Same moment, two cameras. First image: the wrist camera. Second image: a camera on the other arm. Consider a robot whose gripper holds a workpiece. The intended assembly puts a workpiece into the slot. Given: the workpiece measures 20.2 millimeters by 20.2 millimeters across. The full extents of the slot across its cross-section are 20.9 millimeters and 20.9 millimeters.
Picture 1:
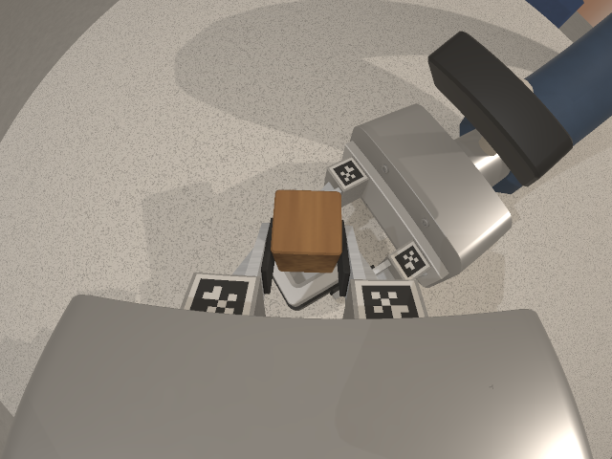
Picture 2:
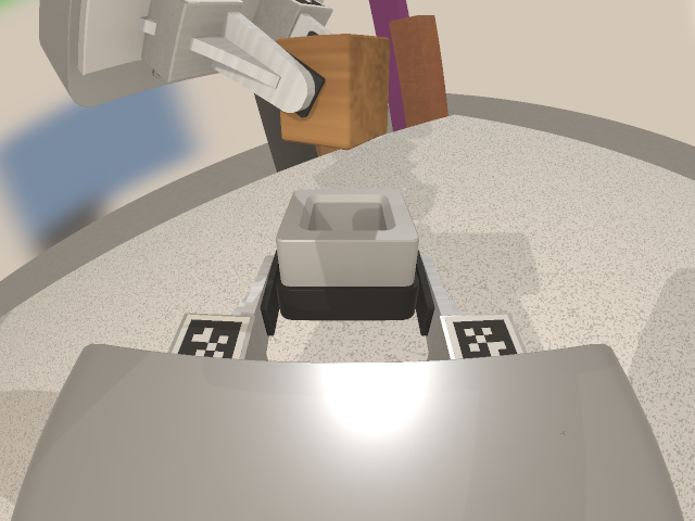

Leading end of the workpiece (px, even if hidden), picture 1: [306, 246]
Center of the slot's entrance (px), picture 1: [305, 253]
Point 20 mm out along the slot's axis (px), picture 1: [302, 240]
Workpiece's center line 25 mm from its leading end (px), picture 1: [307, 221]
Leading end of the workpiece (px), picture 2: [335, 135]
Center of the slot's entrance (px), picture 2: [347, 210]
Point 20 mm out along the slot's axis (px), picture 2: [347, 139]
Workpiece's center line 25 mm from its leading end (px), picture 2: [334, 39]
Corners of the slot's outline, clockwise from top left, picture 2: [313, 196], [381, 196], [388, 226], [306, 226]
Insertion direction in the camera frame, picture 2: [0.00, 0.84, 0.54]
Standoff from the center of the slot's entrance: 21.1 mm
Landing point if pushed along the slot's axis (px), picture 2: [336, 210]
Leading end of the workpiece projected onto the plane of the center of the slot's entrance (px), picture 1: [308, 258]
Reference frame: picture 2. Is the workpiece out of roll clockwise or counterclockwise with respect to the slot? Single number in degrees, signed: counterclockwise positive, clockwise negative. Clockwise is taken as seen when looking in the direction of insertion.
-32.1
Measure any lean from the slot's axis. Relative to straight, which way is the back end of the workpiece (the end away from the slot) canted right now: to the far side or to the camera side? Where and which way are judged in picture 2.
Camera side
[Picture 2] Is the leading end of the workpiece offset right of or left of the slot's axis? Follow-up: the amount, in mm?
Left, 3.0 mm
